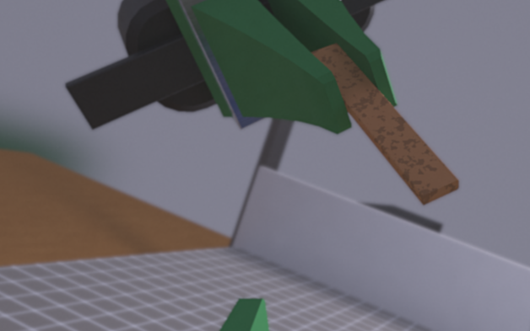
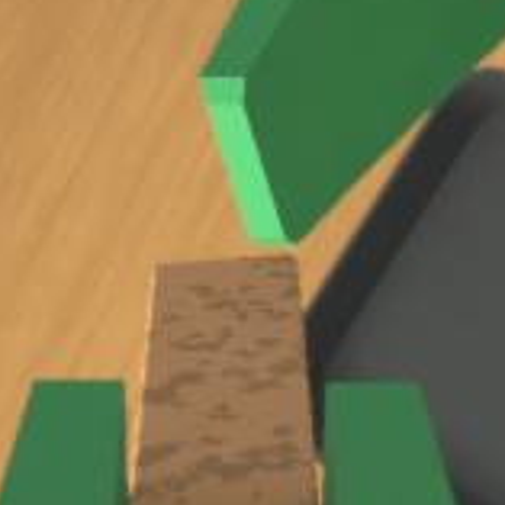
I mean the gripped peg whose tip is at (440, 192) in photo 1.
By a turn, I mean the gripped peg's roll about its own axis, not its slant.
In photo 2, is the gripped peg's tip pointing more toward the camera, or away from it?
away

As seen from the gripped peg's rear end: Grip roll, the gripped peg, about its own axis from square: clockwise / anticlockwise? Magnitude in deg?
5 deg anticlockwise

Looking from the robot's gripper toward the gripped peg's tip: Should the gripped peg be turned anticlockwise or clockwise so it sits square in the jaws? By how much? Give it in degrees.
5 deg clockwise

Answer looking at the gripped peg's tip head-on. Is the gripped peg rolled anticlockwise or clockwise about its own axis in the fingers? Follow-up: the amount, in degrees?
5 deg clockwise

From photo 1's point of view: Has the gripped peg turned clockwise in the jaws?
yes
